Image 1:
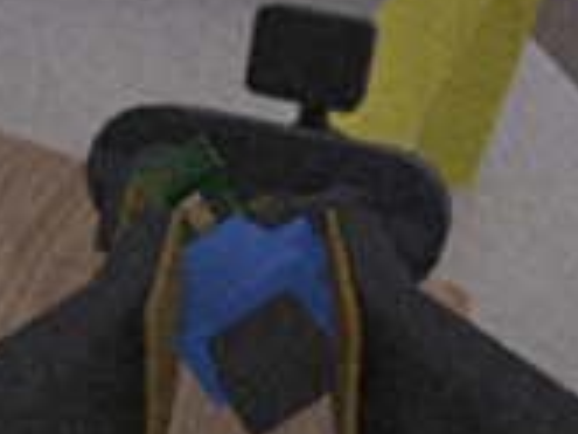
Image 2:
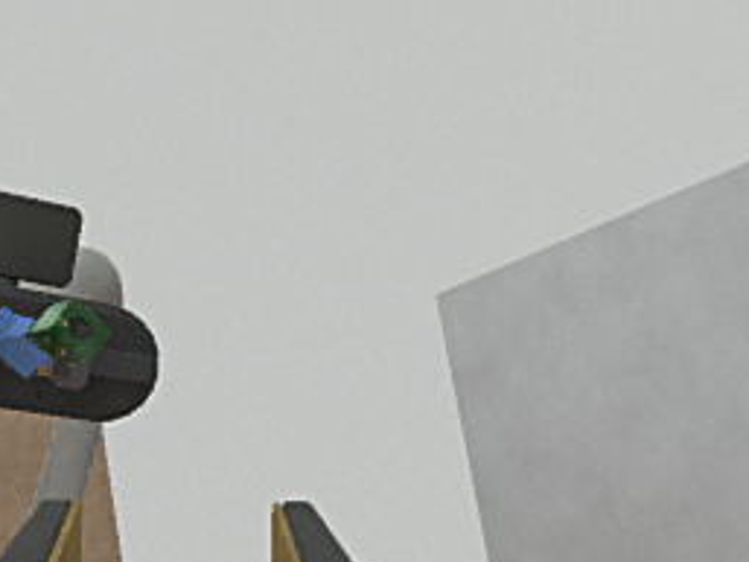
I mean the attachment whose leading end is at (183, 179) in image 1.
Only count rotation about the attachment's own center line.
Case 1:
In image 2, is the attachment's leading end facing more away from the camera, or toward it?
toward

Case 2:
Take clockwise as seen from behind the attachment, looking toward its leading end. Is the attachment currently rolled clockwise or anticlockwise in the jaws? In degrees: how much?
anticlockwise, 30 deg

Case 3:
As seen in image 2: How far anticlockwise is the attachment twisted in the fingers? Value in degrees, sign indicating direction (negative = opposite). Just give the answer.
-30
